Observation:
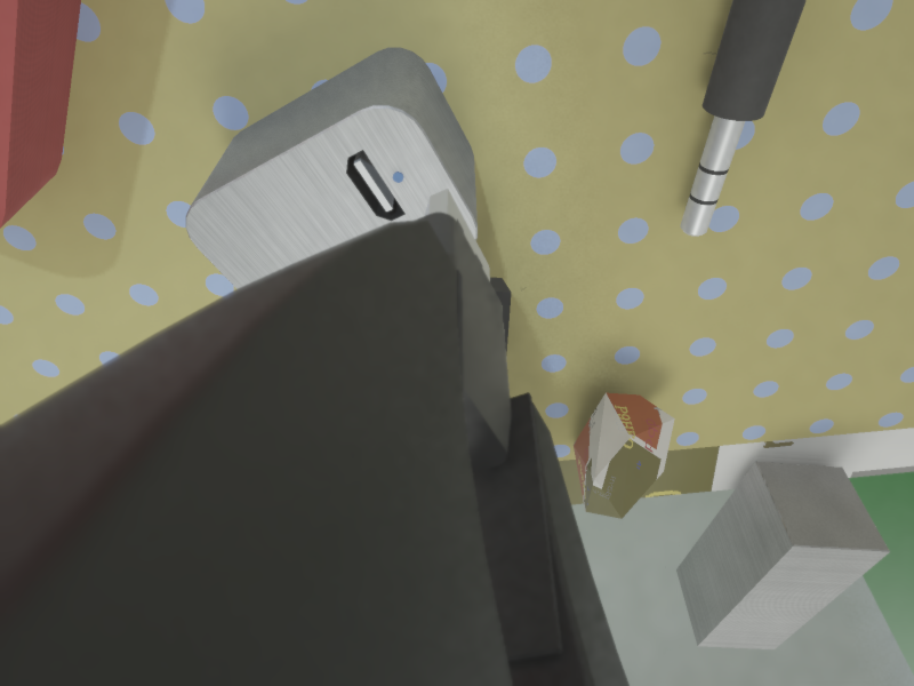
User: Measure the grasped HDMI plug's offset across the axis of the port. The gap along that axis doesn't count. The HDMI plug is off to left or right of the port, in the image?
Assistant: Right
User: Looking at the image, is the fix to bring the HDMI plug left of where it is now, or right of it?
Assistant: The fix is to bring it left.
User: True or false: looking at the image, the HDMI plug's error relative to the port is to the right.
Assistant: True
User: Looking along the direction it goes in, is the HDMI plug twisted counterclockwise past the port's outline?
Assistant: No.
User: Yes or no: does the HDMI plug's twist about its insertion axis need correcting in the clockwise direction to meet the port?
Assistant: No
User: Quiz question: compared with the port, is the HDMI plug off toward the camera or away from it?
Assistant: Toward it
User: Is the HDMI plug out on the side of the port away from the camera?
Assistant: No
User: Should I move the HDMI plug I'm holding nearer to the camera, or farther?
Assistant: I should move it farther.
